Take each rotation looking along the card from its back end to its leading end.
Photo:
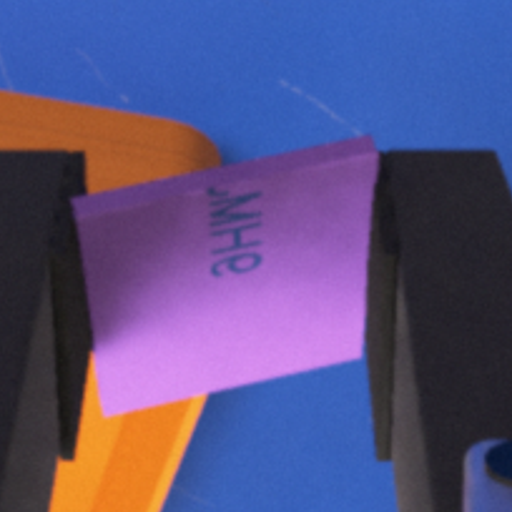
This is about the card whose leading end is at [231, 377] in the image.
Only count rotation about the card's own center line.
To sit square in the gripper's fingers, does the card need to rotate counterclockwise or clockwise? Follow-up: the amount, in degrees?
15 deg clockwise
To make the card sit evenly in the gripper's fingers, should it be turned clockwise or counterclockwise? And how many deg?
15 deg clockwise
